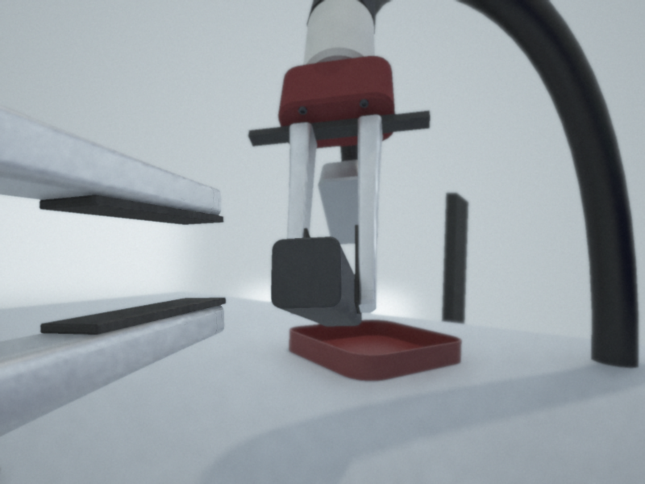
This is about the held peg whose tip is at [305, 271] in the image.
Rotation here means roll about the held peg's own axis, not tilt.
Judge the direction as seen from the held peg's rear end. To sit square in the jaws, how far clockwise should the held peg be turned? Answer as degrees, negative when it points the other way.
0

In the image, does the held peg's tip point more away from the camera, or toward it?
toward

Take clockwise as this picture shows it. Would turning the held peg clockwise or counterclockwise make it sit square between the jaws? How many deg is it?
0 deg

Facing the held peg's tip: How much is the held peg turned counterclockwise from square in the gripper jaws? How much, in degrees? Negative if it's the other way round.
0
